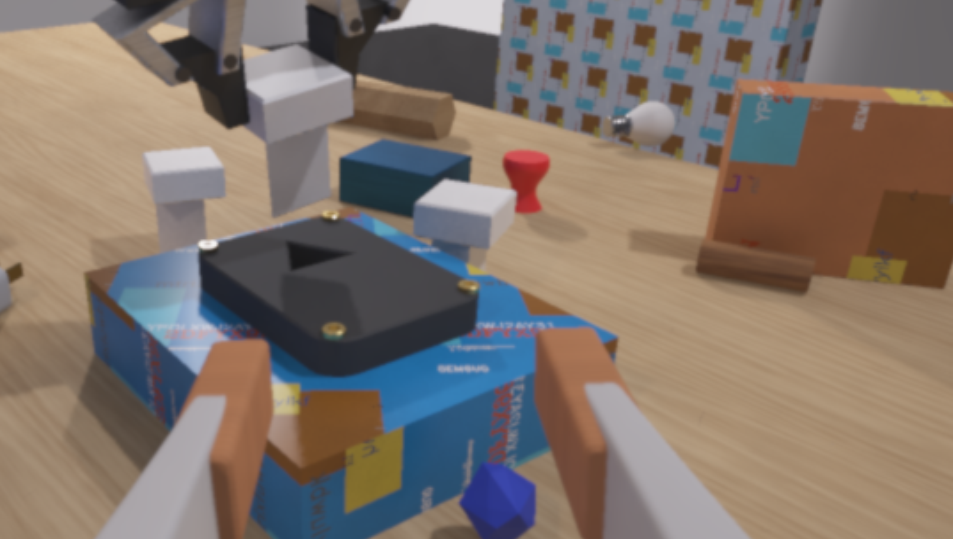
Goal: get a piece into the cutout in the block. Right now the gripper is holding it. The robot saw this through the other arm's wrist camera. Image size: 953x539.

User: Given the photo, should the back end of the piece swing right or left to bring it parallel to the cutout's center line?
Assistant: Right

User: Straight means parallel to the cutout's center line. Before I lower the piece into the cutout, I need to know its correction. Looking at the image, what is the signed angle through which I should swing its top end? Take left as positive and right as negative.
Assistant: -3°

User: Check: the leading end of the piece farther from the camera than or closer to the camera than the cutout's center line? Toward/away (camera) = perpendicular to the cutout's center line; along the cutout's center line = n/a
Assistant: Farther

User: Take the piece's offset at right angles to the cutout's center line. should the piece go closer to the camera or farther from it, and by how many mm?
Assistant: closer to the camera, 8.3 mm

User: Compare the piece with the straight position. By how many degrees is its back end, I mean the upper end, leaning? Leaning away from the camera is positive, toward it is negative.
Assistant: -11°

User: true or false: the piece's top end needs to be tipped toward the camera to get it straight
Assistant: false
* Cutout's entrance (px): (310, 254)
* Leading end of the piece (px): (291, 201)
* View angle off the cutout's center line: 67 deg
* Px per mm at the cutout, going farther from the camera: 1.1
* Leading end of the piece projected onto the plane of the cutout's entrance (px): (292, 245)
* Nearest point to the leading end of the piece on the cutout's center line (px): (309, 209)
